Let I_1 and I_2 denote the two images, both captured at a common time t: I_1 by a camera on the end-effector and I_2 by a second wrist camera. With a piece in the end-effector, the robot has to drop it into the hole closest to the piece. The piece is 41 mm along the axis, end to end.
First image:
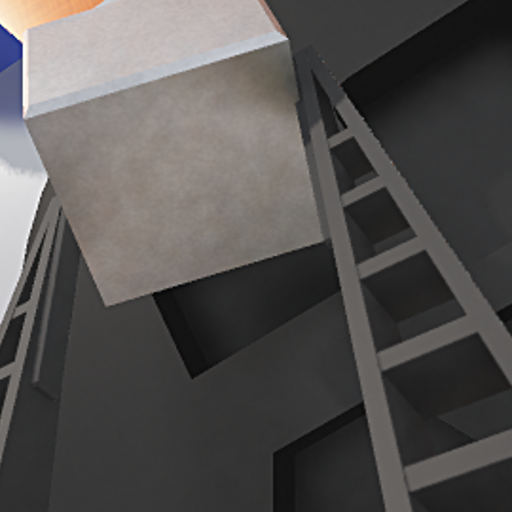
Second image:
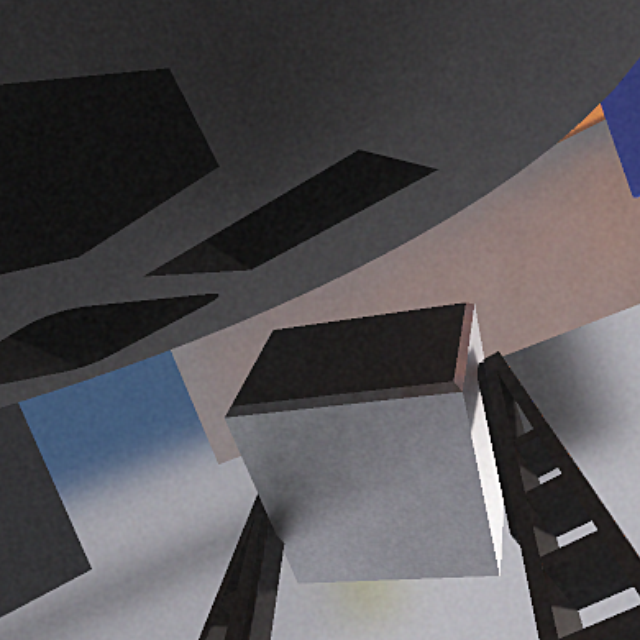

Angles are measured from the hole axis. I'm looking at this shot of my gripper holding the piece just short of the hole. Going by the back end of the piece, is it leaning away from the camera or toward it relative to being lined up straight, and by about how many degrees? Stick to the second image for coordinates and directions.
Away from the camera, 30.4°
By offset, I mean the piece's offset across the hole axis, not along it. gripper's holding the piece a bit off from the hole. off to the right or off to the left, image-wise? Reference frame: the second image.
to the right
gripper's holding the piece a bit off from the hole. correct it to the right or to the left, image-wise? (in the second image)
to the left
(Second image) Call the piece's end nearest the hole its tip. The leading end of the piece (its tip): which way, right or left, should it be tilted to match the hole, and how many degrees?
Left, 4.3°
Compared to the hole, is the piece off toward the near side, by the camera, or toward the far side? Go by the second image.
Toward the far side, 1.7 mm.
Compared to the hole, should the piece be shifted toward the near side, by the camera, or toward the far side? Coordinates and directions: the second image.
Toward the near side, 1.7 mm.
